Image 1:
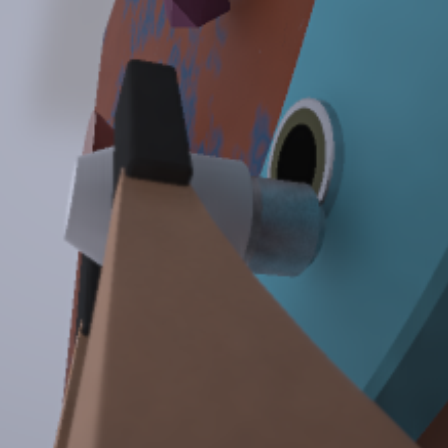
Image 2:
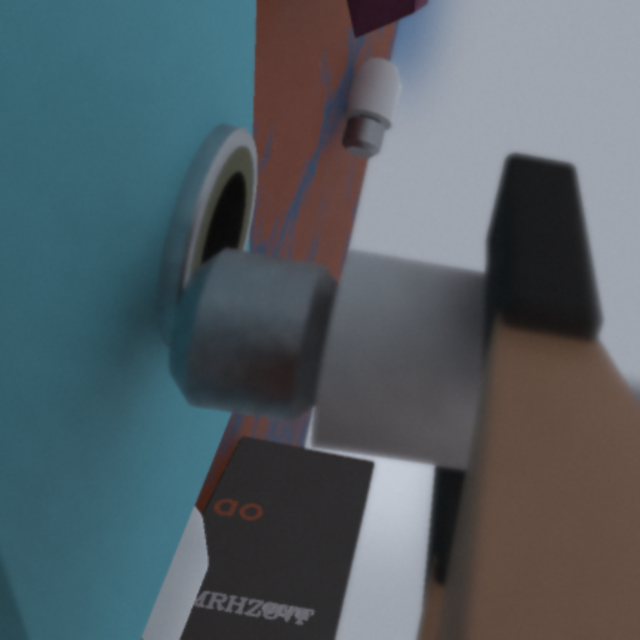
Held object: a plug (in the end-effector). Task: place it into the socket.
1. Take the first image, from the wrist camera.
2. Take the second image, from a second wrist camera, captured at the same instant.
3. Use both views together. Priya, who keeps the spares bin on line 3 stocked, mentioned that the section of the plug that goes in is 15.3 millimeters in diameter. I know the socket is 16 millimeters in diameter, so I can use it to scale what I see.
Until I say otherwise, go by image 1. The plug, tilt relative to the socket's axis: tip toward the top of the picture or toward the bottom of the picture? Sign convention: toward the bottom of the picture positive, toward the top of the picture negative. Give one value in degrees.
0.9

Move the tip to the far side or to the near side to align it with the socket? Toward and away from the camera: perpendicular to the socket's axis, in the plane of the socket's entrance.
Far side

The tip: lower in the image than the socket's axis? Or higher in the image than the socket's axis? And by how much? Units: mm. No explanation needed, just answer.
Lower, 11 mm

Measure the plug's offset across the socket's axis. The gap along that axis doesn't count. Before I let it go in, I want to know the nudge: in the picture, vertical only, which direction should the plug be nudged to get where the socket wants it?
Up

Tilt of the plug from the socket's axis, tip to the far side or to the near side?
Near side

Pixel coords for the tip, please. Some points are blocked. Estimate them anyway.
(309, 231)

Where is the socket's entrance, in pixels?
(295, 166)

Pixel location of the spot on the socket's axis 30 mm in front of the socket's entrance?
(136, 142)

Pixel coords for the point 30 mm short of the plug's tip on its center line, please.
(127, 207)

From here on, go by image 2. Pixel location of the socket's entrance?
(223, 239)

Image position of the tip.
(188, 322)

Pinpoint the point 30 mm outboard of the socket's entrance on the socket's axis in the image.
(479, 292)

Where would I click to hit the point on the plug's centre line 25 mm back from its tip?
(443, 363)

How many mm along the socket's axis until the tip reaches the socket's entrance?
2 mm

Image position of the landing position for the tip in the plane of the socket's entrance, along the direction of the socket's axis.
(167, 318)

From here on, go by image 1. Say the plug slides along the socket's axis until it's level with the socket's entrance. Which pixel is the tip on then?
(319, 232)

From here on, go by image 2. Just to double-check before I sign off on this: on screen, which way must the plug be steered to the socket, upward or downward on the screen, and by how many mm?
Upward, 9 mm

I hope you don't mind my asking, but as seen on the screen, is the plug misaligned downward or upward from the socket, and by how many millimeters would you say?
Downward, 9 mm
